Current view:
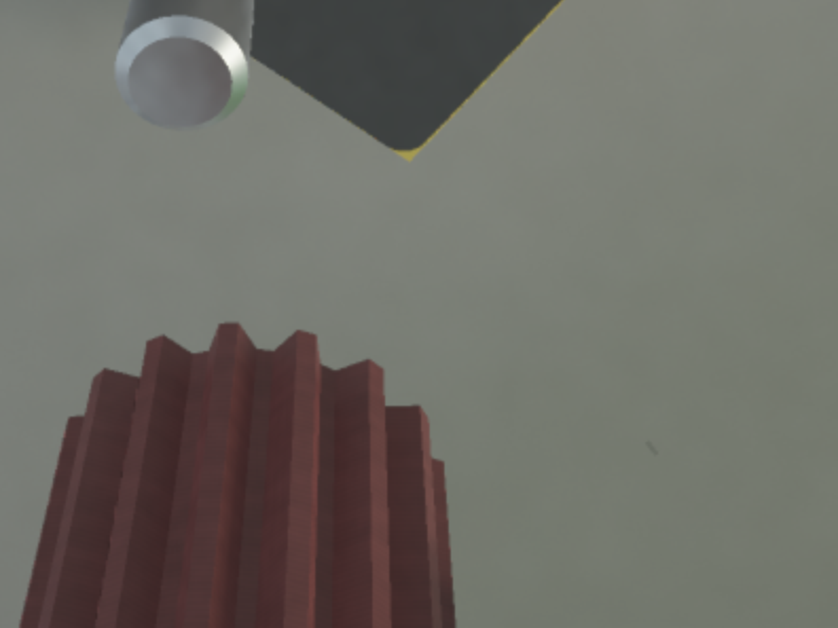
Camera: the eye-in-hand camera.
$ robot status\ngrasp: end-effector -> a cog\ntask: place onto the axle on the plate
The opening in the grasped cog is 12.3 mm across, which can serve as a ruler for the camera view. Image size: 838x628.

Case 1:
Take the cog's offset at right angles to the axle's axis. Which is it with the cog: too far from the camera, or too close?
Too far from the camera, 17 mm.
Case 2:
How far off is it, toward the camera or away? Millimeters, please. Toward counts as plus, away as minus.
-17 mm
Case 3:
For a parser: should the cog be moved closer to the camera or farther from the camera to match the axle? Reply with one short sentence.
It should be moved closer to the camera.
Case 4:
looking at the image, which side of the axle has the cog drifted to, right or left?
right
